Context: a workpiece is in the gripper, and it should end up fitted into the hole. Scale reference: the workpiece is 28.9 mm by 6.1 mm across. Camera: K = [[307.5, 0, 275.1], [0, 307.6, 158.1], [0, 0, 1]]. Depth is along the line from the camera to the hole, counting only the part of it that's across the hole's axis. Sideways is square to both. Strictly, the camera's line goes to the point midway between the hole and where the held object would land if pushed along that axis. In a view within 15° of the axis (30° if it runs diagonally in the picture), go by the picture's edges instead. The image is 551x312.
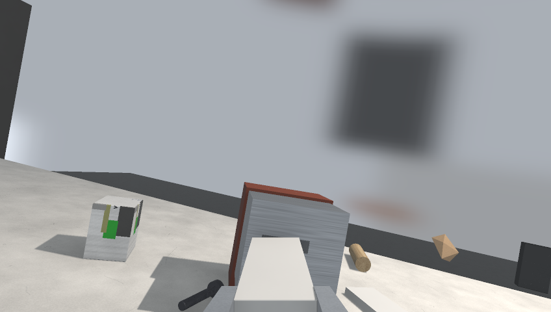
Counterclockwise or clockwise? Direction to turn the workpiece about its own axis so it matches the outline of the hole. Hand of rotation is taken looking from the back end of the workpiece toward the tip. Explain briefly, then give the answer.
Across its tip, its midline runs from (252, 242) to (298, 242)
Matched to the hole, that would run from (252, 238) to (298, 246)
So it's rolled about 10° counterclockwise
Final answer: clockwise

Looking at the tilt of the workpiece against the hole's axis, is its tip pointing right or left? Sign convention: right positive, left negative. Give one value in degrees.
7

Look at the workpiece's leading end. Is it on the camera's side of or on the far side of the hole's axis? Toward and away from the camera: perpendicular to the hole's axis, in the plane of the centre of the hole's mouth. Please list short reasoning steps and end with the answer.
Tip at (275, 242), hole at (285, 244)
Gap along the axis ≈ 2.3 mm
Pushed straight in, it lands at (275, 241)
Its miss has a component of 7.7 px towards the camera
Scale that way ≈ 1.55 px/mm
Offset = 7.7 / 1.55 = 5.0 mm
Final answer: camera's side

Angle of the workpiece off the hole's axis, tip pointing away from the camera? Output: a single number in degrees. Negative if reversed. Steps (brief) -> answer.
Tip at (275, 242)
50 mm back along its center line: (275, 272)
If it were straight, that would be at (291, 273)
The difference has a component of 9.0 px towards the camera
At about 2.11 px/mm, that's 9.0 / 2.11 = 4.3 mm
Its back end leans asin(4.3 / 50) = 5° that way, so its tip points away from the camera
Final answer: 5

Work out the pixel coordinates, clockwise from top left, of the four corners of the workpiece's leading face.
(252, 237), (298, 237), (298, 247), (252, 247)

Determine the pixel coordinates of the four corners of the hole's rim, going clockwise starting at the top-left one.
(262, 234), (309, 241), (307, 253), (259, 247)

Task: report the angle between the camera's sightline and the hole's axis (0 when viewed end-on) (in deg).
19 deg

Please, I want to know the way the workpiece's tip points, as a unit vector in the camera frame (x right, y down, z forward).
[0.00, 0.00, 1.00]

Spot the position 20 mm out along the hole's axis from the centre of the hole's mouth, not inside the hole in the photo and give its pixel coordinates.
(291, 254)

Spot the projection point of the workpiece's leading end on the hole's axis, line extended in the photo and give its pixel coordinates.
(285, 245)

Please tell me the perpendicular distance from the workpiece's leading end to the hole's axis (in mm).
6.8 mm
